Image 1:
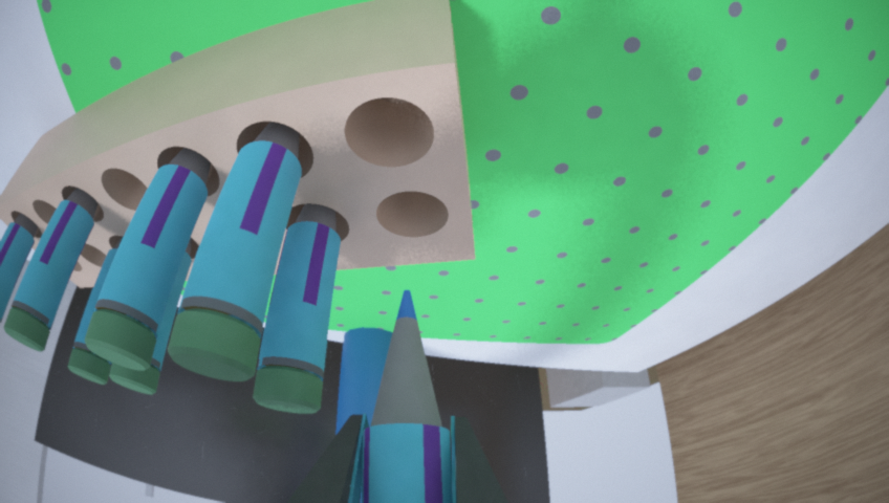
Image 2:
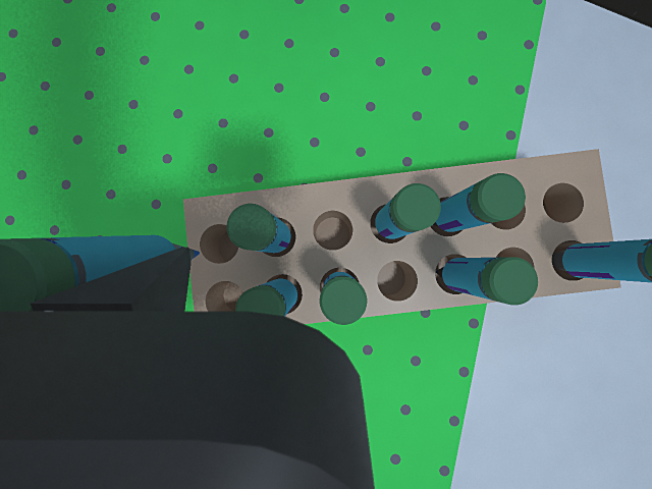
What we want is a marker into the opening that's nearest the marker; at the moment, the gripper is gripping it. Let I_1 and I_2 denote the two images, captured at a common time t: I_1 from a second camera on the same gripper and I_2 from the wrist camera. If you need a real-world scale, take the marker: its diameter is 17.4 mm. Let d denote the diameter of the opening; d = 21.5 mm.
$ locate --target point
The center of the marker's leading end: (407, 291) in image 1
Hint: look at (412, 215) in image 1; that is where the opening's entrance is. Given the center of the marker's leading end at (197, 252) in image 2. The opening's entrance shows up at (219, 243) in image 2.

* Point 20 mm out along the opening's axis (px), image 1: (410, 274)
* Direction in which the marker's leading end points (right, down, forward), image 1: [-0.04, -0.77, 0.63]
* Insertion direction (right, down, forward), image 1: [-0.02, -0.83, 0.56]
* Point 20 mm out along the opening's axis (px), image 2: (204, 241)
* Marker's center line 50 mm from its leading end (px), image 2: (124, 264)
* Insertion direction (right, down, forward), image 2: [0.02, 0.05, 1.00]
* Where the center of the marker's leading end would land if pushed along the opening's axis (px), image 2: (219, 254)
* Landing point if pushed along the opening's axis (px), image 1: (410, 203)
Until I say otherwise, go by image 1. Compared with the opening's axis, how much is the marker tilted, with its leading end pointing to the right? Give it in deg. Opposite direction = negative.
-1
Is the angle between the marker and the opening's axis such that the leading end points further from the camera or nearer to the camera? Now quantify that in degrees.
Further, 5 deg
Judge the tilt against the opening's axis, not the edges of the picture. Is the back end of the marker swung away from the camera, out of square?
No
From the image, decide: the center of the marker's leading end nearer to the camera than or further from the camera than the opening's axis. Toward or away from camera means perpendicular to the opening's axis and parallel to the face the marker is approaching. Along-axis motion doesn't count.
Nearer
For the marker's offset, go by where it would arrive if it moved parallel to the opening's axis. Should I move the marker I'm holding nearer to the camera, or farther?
I should move it farther.
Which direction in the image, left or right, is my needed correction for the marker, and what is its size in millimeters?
Right, 0.6 mm
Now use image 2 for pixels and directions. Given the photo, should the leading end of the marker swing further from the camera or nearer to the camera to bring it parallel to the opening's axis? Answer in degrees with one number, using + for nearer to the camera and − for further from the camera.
-1
